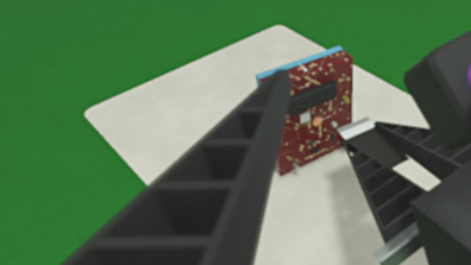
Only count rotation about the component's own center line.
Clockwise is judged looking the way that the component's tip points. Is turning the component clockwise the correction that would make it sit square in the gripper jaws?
no
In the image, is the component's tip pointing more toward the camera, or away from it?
away
